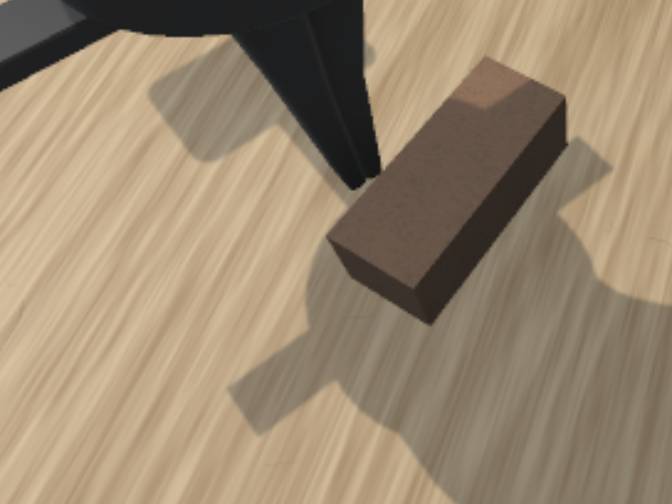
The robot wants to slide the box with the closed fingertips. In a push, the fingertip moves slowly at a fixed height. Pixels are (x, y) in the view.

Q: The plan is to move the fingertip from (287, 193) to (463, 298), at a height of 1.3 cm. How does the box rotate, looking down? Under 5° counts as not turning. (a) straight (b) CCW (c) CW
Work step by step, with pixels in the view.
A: In the view, it goes mostly right.
The center of mass is at (458, 186).
The push's line passes below the center of mass.
Pushing right, below the center of mass, turns it counterclockwise.
Answer: b
